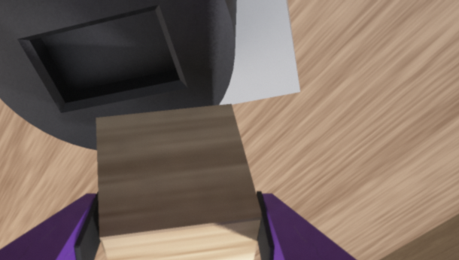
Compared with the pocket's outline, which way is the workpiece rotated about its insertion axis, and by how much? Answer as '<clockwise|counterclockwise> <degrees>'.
clockwise 16
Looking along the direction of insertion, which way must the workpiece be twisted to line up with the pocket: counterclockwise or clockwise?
counterclockwise
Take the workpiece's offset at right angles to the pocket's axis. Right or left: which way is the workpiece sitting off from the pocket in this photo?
right
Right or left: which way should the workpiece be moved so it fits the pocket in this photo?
left
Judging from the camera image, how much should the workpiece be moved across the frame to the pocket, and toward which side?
21.9 mm toward the left
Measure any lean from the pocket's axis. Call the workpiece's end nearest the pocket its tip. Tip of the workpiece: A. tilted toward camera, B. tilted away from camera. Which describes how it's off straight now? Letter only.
A
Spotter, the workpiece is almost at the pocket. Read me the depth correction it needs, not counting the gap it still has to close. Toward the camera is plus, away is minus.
+5.5 mm
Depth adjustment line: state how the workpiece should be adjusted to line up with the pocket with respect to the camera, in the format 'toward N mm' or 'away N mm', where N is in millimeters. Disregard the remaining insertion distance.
toward 5.5 mm
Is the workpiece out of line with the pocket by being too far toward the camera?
No
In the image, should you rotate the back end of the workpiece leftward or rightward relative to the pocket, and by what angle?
Leftward, 14°
